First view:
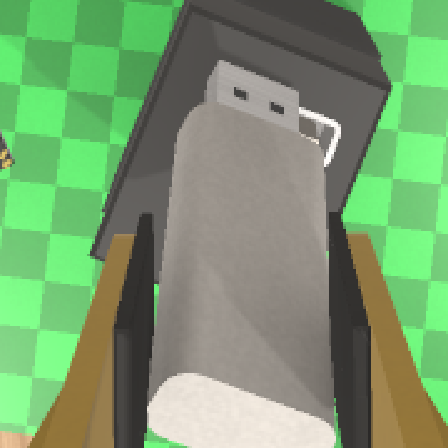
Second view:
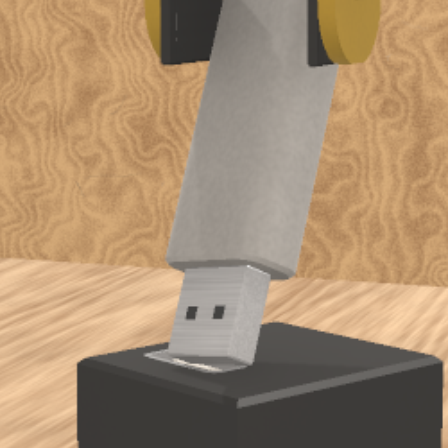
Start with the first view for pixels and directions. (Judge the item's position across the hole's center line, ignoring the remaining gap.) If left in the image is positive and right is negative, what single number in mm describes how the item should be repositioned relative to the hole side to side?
-4.9 mm

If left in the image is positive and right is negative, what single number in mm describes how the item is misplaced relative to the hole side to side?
+4.9 mm

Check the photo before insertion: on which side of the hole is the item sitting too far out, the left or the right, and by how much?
The left, 4.9 mm

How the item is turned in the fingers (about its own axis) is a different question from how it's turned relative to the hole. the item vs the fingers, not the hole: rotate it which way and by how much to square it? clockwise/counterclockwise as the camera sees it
counterclockwise, 25.5°

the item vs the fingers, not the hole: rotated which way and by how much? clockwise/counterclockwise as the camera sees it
clockwise, 25.5°

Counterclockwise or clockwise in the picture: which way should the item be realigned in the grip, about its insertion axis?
counterclockwise

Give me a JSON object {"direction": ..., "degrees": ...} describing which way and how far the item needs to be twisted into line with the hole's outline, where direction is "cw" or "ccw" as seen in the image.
{"direction": "ccw", "degrees": 3.7}

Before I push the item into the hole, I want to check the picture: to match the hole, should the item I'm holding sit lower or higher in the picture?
lower

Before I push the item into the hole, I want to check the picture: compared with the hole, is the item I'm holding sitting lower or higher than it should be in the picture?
higher

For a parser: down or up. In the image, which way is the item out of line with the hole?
up

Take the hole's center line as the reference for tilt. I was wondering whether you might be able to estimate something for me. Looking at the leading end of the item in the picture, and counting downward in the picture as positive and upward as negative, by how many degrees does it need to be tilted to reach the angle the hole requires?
+25.8°
